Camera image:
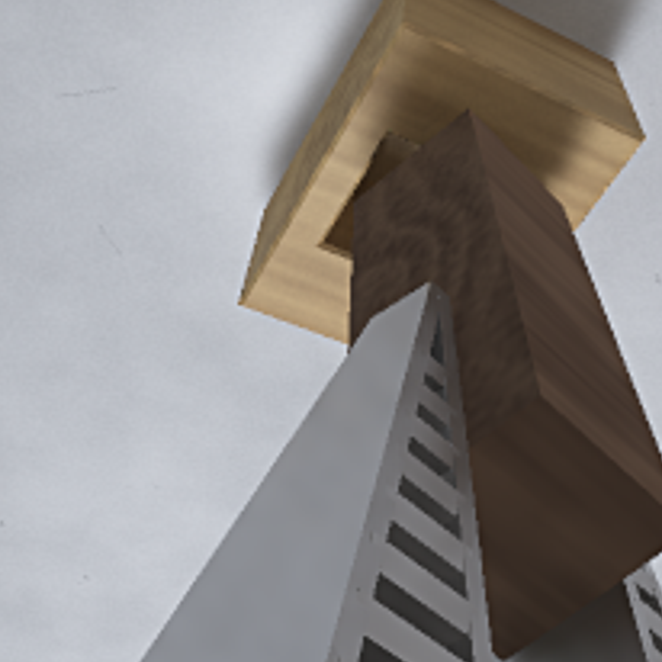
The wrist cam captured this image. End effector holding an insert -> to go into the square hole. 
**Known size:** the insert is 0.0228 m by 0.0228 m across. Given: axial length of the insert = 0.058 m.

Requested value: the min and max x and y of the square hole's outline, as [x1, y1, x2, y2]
[322, 135, 523, 296]
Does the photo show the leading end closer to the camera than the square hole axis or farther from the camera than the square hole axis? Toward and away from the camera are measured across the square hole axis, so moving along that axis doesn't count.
closer
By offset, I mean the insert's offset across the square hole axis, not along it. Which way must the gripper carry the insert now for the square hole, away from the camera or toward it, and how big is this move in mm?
Away from the camera, 6.8 mm.
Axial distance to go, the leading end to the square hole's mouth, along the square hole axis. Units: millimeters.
4.9 mm
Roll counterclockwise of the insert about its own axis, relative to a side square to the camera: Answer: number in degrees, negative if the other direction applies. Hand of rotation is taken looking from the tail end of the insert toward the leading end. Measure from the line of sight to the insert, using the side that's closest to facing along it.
31
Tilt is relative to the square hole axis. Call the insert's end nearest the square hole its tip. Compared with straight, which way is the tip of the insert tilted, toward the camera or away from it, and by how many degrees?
Away from the camera, 6°
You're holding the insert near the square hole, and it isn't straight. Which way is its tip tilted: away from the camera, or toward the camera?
away
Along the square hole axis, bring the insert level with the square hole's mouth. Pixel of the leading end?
(459, 184)
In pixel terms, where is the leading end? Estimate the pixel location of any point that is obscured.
(460, 203)
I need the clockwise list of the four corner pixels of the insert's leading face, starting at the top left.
(354, 201), (468, 107), (562, 205), (452, 291)
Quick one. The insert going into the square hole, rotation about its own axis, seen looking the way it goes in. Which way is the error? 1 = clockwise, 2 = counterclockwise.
1
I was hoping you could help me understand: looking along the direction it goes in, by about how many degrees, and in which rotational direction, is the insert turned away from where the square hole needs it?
21° clockwise
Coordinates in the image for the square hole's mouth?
(421, 220)
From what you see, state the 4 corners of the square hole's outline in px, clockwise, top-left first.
(389, 135), (523, 194), (450, 296), (322, 245)
